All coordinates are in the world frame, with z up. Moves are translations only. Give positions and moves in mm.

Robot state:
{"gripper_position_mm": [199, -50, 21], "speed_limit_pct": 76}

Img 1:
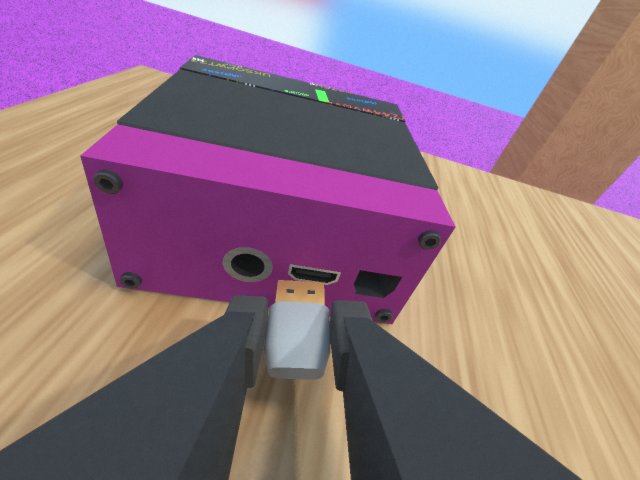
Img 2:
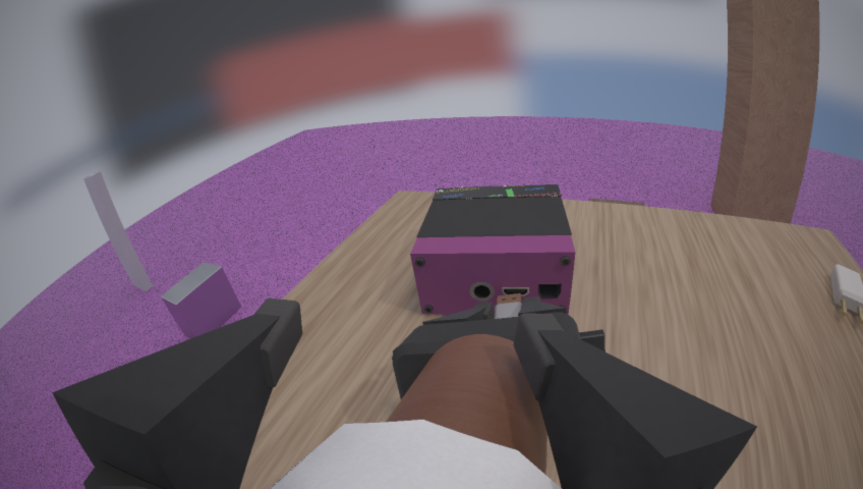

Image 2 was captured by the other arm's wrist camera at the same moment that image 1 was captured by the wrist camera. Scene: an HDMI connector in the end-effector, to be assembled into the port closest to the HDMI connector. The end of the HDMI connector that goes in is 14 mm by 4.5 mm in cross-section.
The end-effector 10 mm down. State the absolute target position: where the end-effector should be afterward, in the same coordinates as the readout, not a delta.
[199, -50, 11]
